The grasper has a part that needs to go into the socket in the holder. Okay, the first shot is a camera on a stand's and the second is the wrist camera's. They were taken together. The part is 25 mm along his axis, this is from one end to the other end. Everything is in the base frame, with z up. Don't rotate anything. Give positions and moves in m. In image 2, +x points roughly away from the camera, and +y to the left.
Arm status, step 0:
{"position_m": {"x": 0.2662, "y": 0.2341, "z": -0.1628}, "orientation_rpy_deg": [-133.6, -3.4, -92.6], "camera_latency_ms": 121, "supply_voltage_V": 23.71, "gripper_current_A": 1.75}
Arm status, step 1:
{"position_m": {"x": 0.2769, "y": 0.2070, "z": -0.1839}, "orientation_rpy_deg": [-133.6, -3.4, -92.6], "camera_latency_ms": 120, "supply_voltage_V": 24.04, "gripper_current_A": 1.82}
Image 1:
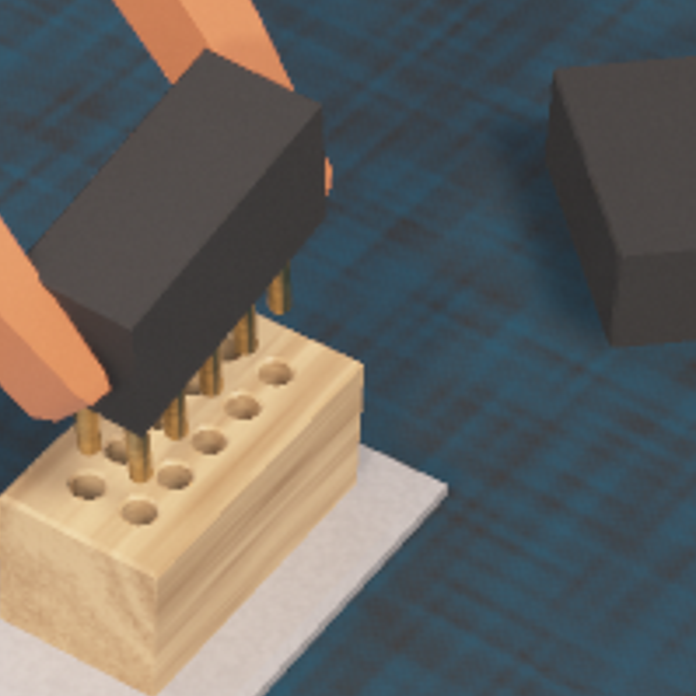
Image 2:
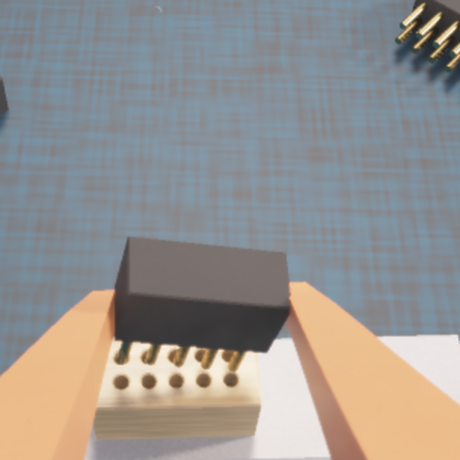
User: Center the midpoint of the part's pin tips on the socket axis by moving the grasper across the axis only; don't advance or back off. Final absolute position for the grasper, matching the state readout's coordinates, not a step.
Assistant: {"x": 0.2766, "y": 0.2074, "z": -0.1839}
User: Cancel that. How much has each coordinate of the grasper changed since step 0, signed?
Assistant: {"x": 0.0107, "y": -0.0271, "z": -0.0211}
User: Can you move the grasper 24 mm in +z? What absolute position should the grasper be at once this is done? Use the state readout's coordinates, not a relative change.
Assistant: {"x": 0.2769, "y": 0.2070, "z": -0.1599}
